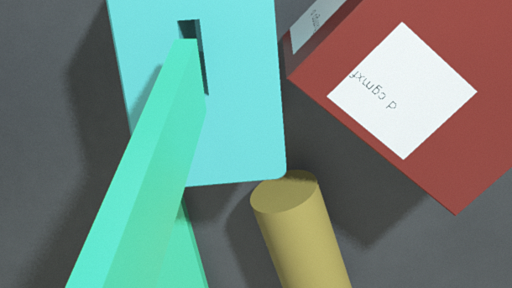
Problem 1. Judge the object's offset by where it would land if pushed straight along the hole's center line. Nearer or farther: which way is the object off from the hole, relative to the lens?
Farther
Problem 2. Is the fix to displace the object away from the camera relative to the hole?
No
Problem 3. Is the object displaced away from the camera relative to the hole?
Yes
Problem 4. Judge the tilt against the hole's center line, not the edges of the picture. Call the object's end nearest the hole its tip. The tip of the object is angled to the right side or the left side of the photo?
It is angled to the right side.
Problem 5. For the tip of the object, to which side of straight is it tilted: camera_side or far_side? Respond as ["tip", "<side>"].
["tip", "camera_side"]
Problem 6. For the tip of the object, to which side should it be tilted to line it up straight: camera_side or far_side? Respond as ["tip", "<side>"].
["tip", "far_side"]
